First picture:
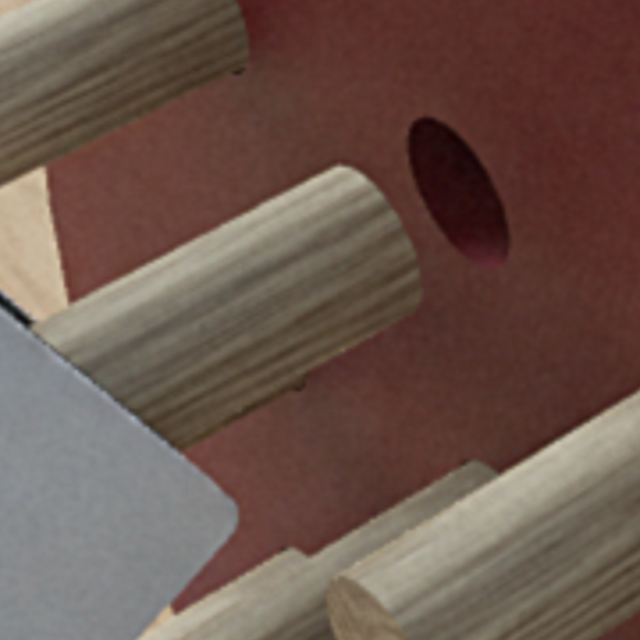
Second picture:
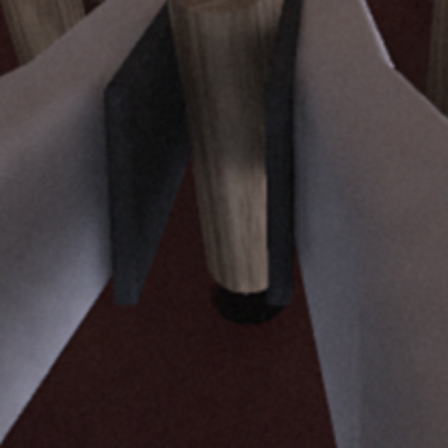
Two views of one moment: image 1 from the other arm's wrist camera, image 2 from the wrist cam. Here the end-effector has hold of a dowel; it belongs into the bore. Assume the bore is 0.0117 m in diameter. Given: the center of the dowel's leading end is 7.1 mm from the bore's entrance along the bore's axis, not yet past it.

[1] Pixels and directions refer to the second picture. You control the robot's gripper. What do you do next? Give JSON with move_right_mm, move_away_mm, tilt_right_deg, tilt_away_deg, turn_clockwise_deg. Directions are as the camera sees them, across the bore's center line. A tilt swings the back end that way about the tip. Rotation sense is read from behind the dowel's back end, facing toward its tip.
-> {"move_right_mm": -0.1, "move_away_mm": -0.2, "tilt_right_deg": 0, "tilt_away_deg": 0, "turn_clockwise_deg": 0}
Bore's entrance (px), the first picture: [457, 193]
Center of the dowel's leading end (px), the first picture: [373, 240]
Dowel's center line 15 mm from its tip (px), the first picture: [183, 343]
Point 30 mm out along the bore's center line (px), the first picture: [76, 399]
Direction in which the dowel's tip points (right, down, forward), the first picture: [0.75, -0.41, 0.53]
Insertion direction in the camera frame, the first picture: [0.75, -0.41, 0.52]
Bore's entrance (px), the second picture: [251, 285]
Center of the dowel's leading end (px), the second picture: [249, 254]
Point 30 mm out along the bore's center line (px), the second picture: [237, 142]
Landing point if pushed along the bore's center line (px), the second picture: [251, 283]
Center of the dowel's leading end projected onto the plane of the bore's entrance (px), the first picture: [457, 194]
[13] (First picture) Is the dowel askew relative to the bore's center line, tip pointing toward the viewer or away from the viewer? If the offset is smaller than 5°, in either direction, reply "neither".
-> neither
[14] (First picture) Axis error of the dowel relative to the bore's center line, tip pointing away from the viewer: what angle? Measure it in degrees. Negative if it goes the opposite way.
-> 0
